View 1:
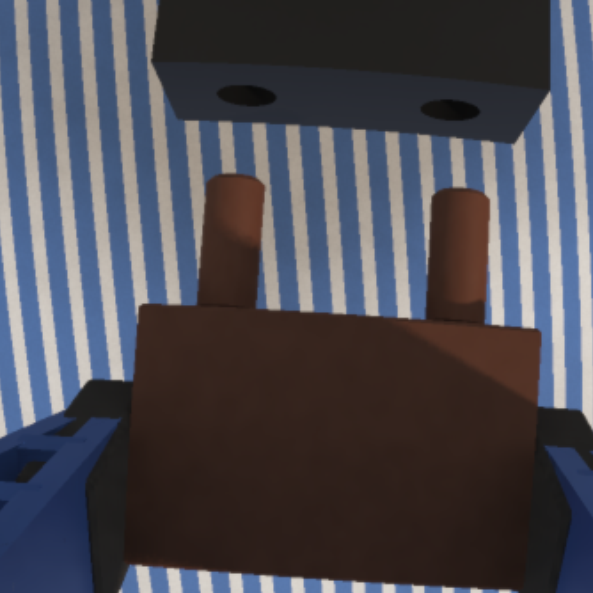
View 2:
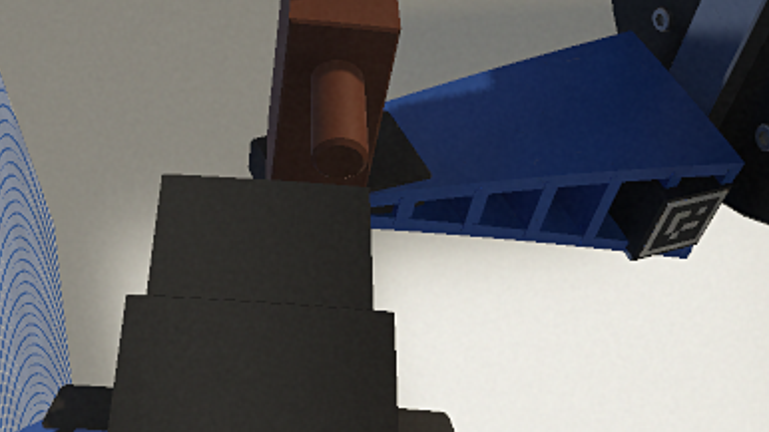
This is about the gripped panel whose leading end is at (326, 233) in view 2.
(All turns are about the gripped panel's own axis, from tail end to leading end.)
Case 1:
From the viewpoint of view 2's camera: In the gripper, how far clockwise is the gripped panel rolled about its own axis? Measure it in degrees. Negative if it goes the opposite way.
0

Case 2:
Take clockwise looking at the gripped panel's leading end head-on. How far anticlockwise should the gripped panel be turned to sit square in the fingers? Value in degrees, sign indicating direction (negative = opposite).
0

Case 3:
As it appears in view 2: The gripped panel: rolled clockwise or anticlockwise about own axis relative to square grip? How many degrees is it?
0°

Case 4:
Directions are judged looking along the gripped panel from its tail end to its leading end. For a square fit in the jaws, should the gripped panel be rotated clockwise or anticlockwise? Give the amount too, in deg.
0°
